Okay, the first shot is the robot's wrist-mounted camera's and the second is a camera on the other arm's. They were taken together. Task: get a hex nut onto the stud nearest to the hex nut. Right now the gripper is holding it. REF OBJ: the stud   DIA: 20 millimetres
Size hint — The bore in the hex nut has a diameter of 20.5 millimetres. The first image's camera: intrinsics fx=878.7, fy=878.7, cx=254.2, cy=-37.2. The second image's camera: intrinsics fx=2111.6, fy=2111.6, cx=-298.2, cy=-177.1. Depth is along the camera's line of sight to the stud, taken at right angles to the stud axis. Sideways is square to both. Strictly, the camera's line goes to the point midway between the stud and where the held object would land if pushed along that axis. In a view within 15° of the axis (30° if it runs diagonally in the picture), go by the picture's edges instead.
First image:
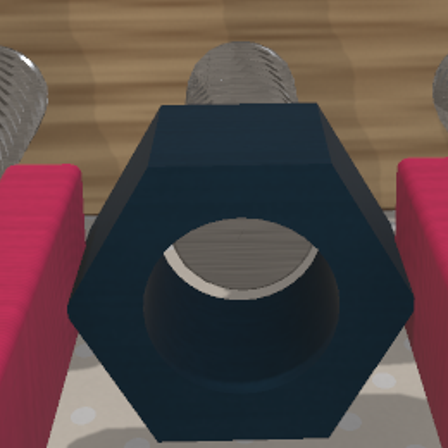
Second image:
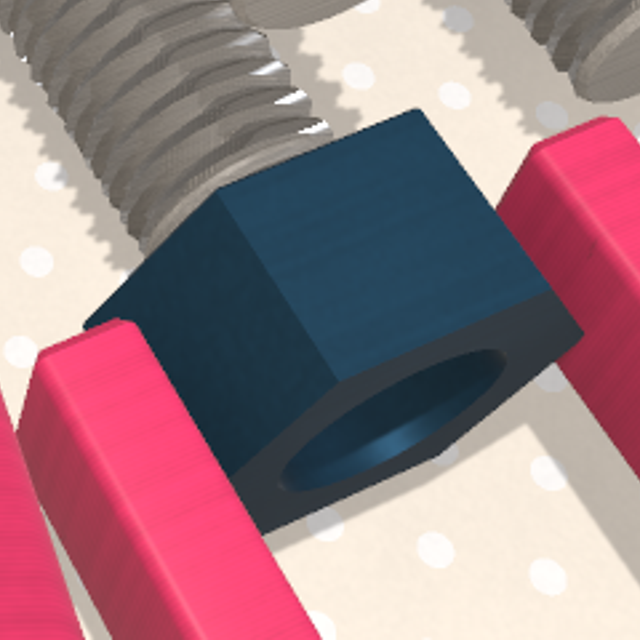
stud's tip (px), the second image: (250, 215)
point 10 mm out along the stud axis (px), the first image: (244, 268)
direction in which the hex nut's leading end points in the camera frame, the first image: [-0.02, -0.21, 0.98]
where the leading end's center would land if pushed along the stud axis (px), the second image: (251, 206)
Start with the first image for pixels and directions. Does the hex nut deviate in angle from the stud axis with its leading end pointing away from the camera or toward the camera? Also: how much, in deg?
0°
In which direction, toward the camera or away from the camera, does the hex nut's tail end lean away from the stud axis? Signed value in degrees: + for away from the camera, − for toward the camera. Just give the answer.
0
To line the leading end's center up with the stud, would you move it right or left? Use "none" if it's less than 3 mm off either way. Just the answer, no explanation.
none
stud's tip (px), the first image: (243, 225)
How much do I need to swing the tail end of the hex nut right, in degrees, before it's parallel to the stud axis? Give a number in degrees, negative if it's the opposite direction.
0
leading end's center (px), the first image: (240, 225)
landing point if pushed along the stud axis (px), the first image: (240, 211)
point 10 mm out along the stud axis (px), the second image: (316, 315)
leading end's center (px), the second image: (275, 242)
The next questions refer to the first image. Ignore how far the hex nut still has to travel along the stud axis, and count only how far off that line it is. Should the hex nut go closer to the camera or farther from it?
Farther
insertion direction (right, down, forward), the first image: [-0.02, -0.21, 0.98]
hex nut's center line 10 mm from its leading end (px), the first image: (241, 270)
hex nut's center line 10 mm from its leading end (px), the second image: (342, 345)
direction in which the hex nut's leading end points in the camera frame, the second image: [-0.39, -0.72, 0.58]
